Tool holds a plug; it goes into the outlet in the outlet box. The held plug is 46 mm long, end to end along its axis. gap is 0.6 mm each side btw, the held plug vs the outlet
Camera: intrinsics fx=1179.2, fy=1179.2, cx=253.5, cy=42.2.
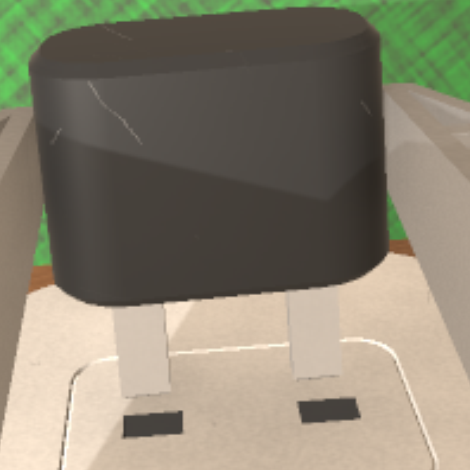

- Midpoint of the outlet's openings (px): [241, 417]
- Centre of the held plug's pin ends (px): [231, 381]
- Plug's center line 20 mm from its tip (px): [220, 237]
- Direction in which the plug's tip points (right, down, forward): [0.07, 0.97, 0.25]
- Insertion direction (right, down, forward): [0.04, 0.97, 0.25]
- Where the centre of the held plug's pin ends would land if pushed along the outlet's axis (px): [232, 393]

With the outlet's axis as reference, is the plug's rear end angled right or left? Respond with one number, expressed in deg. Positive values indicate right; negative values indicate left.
-1

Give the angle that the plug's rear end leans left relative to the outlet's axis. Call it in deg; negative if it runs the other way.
1

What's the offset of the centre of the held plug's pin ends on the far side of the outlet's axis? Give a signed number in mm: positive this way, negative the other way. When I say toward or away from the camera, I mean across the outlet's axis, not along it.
5.7

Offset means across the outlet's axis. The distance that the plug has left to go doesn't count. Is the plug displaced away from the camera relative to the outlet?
Yes
